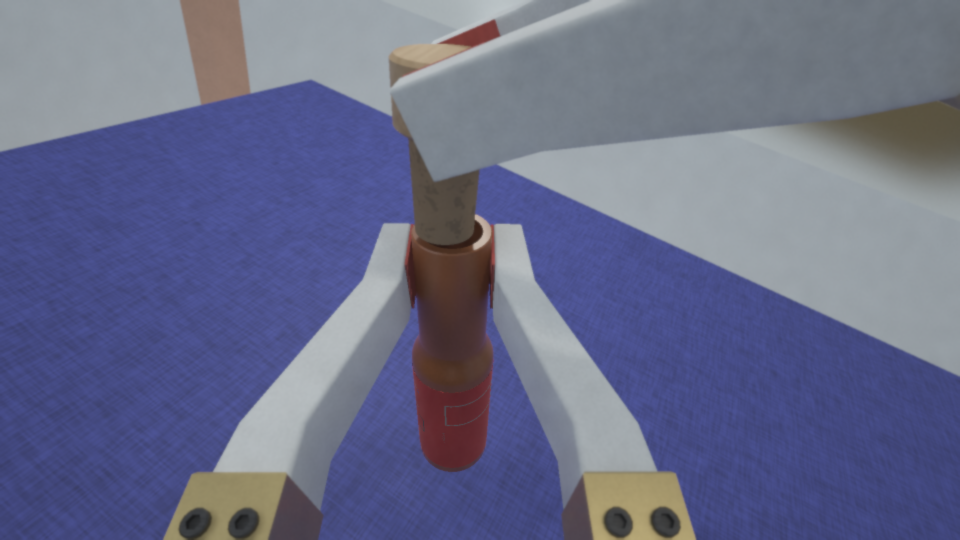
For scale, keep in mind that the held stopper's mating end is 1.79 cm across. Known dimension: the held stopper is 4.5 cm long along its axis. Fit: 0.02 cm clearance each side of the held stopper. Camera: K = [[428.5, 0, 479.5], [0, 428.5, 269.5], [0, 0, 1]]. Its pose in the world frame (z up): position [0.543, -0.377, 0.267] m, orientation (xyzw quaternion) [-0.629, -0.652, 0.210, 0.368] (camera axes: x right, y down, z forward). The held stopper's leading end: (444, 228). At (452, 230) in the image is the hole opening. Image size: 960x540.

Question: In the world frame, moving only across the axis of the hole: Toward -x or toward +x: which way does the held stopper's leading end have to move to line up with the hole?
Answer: -x
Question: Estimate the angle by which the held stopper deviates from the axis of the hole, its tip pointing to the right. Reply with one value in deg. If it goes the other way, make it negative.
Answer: -2
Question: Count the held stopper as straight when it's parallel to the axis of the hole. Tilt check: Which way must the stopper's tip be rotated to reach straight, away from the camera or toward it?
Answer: The tip must be rotated 2° away from the camera.
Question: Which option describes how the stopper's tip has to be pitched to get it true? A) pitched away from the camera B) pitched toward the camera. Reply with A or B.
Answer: A
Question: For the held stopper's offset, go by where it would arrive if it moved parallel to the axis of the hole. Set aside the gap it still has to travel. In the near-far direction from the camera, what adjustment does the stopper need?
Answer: Move it farther from the camera.
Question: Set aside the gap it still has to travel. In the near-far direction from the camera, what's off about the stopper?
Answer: It's too near the camera.
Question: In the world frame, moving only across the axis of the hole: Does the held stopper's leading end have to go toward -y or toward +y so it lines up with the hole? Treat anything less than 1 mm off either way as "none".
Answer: +y
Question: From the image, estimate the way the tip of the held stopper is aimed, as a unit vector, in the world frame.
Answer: [0.08, 0.15, -0.98]
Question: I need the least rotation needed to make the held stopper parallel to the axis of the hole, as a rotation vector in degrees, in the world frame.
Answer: [2, 2, 0]
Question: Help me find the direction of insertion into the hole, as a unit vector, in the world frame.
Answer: [0.04, 0.18, -0.98]
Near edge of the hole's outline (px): (452, 248)
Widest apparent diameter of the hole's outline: 63 px
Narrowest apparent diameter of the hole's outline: 35 px
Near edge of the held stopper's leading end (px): (444, 244)
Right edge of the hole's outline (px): (483, 230)
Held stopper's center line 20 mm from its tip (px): (445, 160)
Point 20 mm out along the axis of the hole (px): (451, 166)
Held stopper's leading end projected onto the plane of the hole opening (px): (444, 237)
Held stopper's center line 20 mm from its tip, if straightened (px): (443, 162)
